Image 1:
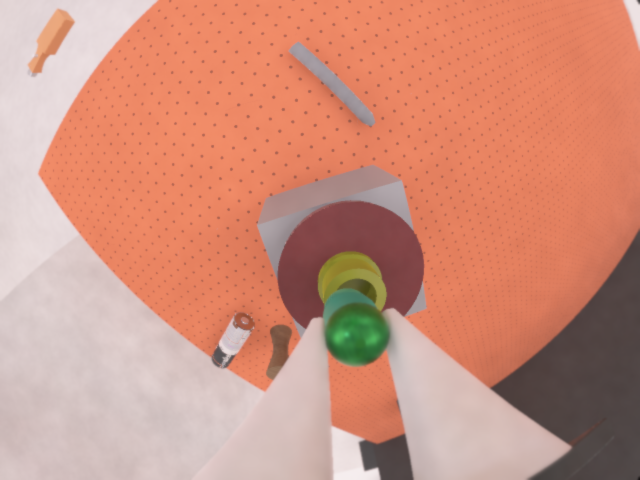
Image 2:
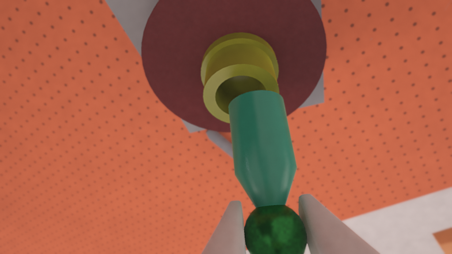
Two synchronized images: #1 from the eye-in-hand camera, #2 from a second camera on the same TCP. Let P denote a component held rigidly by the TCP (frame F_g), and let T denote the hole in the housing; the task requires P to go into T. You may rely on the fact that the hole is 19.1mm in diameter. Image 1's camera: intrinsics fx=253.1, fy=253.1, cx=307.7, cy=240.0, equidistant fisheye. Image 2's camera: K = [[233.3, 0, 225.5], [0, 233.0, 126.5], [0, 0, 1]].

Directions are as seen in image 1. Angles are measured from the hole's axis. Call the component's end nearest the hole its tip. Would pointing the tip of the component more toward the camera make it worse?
No

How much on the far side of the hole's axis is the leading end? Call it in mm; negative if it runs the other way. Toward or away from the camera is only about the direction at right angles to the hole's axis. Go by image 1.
0.6

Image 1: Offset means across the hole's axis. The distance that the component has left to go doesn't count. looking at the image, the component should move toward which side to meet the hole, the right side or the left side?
the right side

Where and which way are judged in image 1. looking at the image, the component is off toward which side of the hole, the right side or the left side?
the left side

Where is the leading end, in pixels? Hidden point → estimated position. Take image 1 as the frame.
(346, 310)

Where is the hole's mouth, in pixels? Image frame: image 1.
(355, 298)

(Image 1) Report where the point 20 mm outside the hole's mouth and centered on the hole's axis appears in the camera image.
(364, 322)

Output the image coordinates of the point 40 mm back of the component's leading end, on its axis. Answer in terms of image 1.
(356, 333)

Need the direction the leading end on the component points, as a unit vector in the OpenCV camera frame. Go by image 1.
[0.09, 0.12, 0.99]

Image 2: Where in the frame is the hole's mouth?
(240, 97)

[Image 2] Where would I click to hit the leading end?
(255, 104)

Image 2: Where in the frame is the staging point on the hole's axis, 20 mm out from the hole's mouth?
(243, 137)

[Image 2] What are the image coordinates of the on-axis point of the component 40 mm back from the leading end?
(274, 230)

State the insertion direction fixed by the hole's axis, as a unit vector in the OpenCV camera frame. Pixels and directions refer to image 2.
[0.00, -0.71, 0.70]

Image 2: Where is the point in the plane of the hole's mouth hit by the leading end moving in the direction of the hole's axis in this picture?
(254, 92)

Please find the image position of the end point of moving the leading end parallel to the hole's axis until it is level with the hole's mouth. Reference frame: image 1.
(344, 303)

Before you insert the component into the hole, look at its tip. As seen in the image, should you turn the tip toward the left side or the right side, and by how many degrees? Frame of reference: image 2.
The right side, 1.7 degrees

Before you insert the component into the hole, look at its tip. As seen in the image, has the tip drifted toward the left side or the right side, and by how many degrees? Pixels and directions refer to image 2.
The left side, 1.7 degrees

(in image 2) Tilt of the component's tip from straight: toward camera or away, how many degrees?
Toward, 20.9°

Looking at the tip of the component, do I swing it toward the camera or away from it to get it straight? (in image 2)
Away
